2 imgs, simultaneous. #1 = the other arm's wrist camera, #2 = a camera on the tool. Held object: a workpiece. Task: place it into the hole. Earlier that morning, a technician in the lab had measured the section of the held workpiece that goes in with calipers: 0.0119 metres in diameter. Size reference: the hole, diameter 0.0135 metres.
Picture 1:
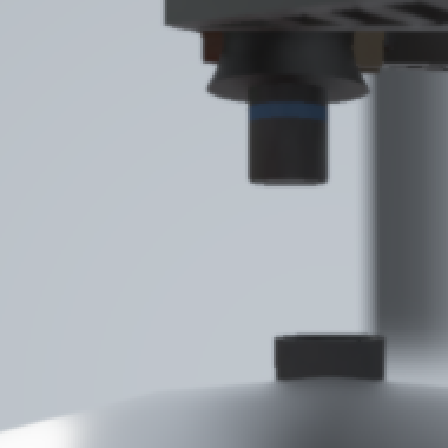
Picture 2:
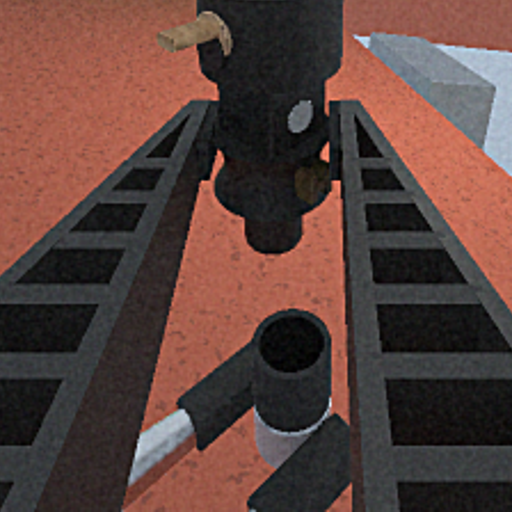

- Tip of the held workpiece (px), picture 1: (288, 183)
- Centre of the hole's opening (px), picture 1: (329, 337)
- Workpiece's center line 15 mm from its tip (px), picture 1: (288, 77)
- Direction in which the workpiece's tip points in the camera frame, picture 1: [0.00, 0.99, 0.14]
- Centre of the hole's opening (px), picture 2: (291, 341)
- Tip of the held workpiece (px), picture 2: (273, 234)
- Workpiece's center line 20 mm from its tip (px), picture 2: (272, 150)
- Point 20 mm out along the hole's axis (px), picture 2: (289, 263)
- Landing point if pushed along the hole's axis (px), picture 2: (276, 321)
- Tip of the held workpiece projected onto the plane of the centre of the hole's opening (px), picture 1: (289, 337)

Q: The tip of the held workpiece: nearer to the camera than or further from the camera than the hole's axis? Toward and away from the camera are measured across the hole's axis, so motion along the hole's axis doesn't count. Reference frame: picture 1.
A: Further

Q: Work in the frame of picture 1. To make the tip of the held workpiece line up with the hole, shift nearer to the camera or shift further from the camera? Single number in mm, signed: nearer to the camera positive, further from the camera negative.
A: 0.9

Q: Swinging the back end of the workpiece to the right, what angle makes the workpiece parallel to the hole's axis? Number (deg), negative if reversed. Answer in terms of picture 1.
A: 0

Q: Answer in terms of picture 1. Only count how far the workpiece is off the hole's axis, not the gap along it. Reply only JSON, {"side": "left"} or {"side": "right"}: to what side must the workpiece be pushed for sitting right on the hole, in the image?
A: {"side": "right"}

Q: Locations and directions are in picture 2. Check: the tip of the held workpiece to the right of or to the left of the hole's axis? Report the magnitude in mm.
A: Left, 3.1 mm

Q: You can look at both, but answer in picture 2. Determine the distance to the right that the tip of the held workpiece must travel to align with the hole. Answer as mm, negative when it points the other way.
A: 3.1
